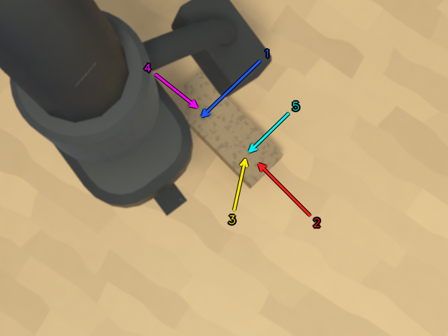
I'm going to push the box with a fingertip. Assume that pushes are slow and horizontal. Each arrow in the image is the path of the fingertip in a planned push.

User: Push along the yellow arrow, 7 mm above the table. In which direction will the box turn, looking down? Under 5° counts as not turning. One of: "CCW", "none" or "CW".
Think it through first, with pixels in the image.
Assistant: The push goes from (234, 209) to (245, 159).
In the image, it goes mostly up.
The center of mass is at (224, 129).
The push's line passes right of the center of mass.
Pushing up, right of the center of mass, turns it counterclockwise.
Answer: CCW
